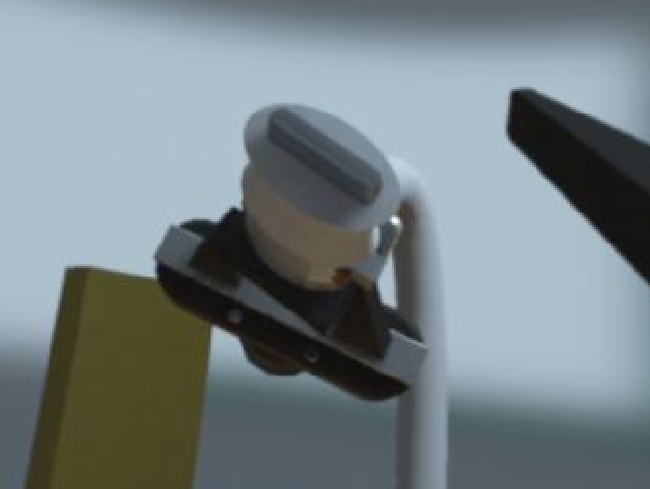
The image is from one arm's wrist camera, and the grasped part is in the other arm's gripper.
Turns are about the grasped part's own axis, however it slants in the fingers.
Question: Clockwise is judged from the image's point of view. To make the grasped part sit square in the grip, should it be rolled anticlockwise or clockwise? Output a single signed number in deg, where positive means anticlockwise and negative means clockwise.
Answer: 11

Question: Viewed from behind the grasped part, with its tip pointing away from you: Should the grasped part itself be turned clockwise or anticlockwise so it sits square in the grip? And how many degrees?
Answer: 11° clockwise

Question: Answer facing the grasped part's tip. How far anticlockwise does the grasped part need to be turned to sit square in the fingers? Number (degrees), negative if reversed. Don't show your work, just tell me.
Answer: 11
